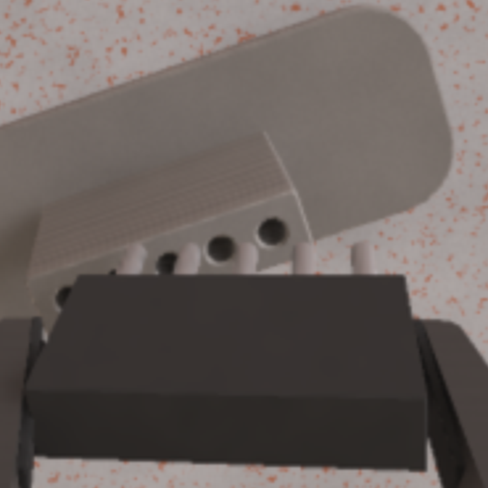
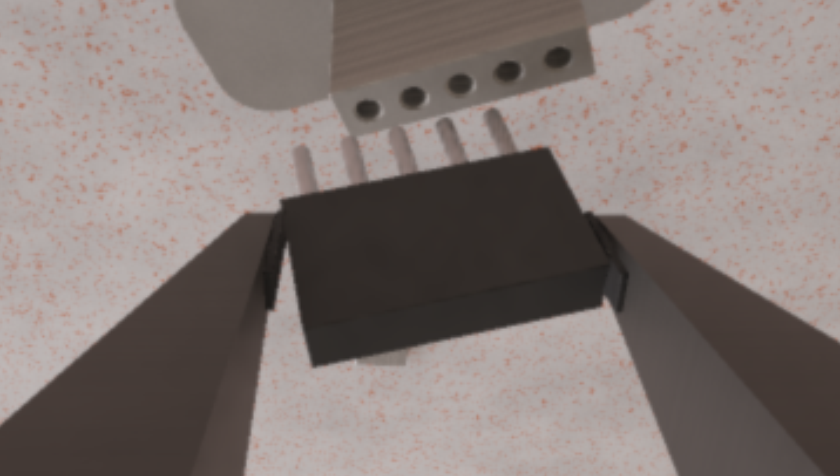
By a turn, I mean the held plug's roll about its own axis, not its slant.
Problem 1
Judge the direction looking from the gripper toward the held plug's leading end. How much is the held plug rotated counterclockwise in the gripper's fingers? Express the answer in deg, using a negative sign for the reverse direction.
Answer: 6

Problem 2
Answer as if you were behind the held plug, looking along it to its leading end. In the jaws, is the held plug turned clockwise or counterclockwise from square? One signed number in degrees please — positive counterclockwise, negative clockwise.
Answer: 6

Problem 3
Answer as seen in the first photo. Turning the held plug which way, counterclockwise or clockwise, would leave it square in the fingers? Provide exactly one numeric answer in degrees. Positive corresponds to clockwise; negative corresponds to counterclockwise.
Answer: 6

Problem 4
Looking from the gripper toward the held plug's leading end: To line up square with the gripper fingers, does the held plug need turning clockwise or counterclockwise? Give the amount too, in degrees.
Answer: clockwise, 6°
